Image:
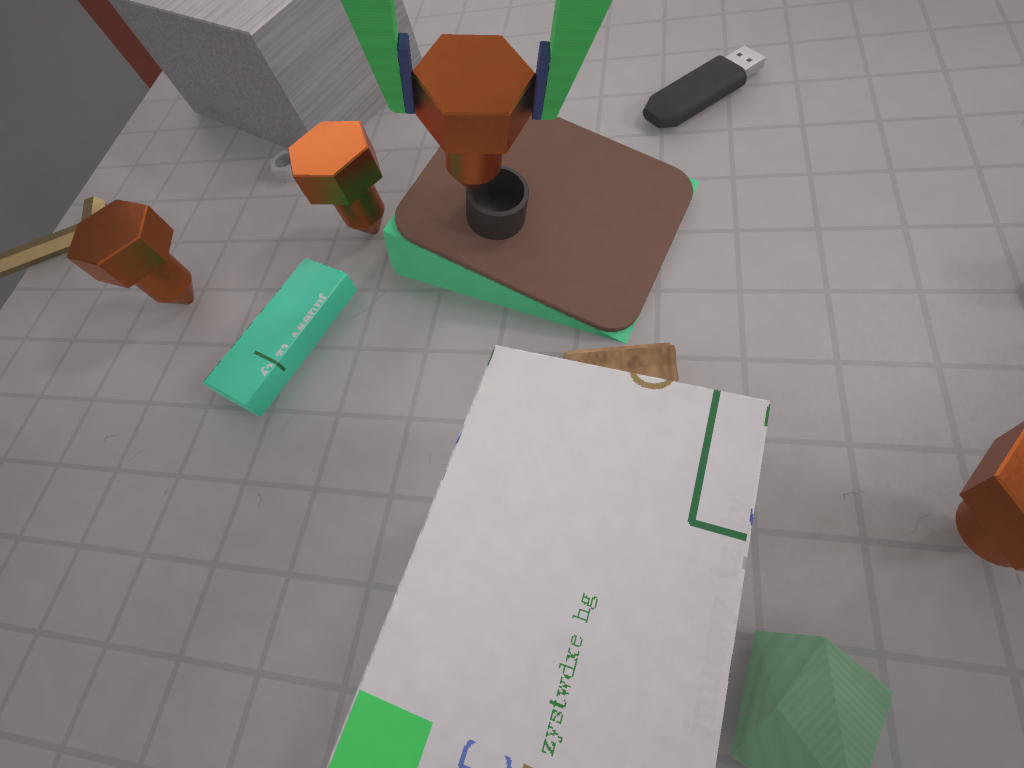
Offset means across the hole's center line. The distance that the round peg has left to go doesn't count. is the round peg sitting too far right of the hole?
no

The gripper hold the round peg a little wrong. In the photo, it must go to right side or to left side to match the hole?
Right side

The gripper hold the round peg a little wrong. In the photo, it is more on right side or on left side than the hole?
Left side
